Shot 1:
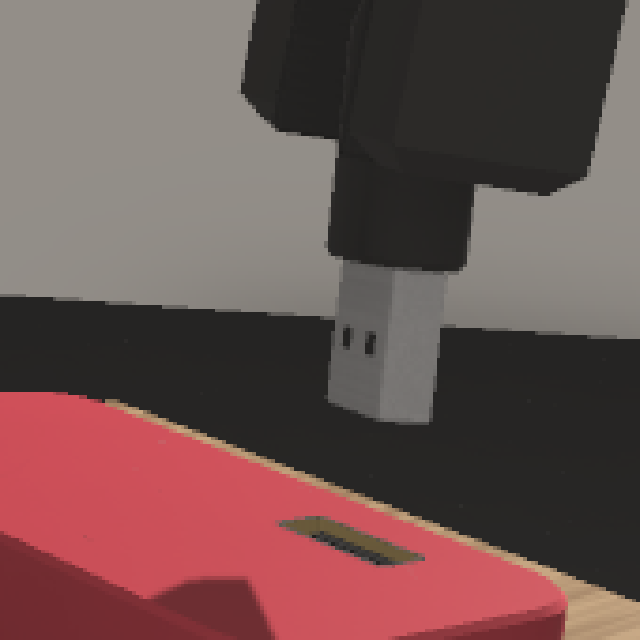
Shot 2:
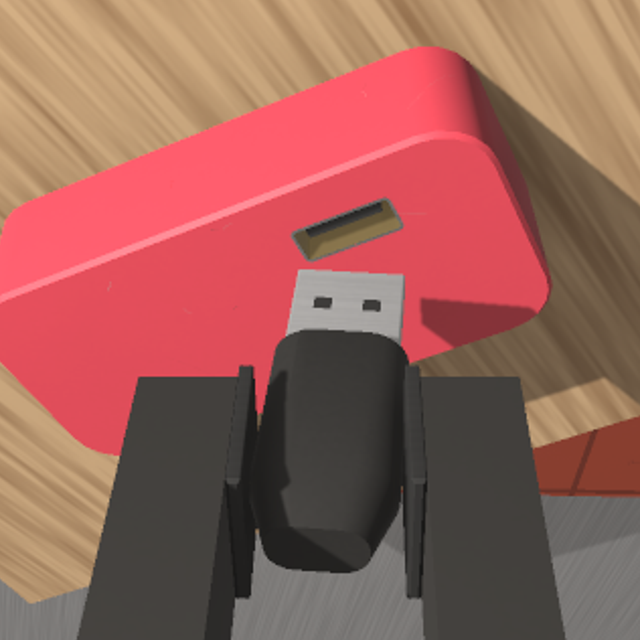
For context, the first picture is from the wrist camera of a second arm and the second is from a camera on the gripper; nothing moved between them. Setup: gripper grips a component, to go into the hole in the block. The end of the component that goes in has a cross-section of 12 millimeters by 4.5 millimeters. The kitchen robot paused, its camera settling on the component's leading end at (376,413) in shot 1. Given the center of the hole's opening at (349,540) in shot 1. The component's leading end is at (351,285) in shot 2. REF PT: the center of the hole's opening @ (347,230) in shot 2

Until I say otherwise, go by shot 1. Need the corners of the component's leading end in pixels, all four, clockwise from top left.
(324,401), (375,405), (430,425), (377,421)
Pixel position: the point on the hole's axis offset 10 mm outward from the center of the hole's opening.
(363,422)
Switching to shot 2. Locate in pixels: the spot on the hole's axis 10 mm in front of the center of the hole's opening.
(351,287)
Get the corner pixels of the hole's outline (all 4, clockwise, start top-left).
(292,234), (386,199), (401,226), (309,260)
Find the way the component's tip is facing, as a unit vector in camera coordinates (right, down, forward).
[0.08, -0.61, 0.79]
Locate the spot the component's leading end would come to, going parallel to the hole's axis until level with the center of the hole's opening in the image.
(347,224)
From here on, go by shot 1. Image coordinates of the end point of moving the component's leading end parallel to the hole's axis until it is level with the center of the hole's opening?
(361,540)
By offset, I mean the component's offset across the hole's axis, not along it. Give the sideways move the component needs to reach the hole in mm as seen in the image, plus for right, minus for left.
-0.9 mm
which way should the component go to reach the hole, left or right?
left
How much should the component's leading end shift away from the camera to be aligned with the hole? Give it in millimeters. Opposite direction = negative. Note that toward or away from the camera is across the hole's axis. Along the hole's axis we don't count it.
-0.3
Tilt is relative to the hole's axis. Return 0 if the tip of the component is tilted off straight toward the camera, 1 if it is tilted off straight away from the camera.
0
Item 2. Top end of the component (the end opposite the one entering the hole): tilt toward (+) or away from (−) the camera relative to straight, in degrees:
-8°
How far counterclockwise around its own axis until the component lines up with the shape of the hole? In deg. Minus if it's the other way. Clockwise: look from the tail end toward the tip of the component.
24
